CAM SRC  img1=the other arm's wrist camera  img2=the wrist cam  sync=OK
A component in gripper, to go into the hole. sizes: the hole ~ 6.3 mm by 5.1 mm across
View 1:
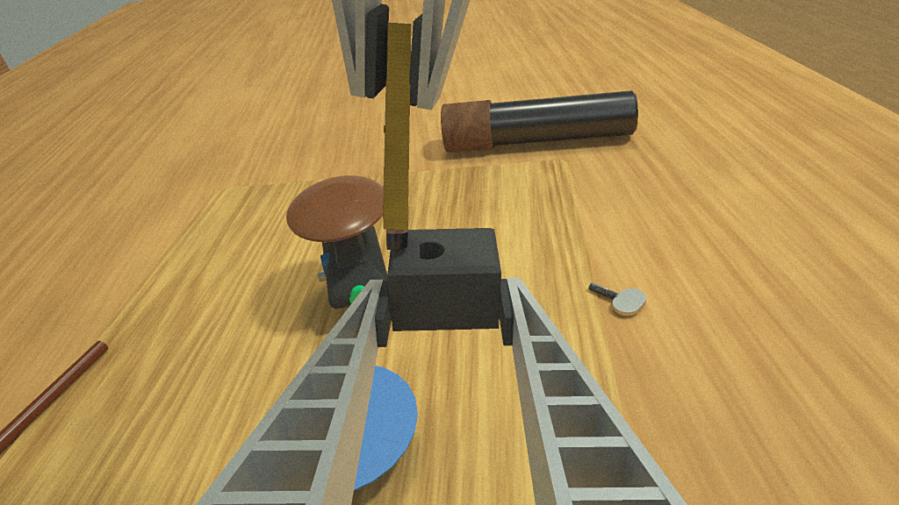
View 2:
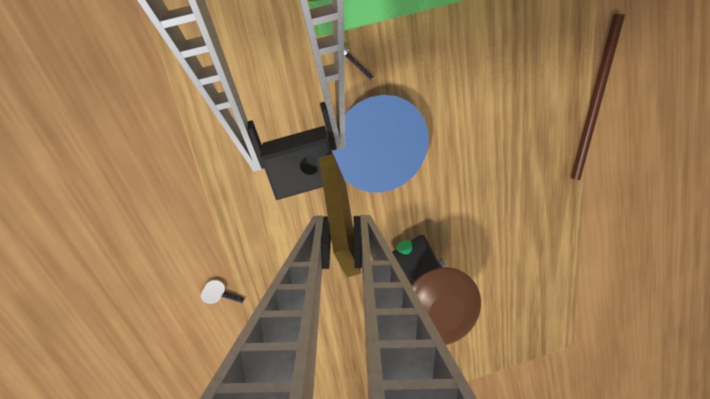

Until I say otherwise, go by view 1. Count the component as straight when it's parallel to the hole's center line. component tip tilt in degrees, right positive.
-5
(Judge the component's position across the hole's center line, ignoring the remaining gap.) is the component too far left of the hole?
yes
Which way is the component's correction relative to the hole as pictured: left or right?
Right
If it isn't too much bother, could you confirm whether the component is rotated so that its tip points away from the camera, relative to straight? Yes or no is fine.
No
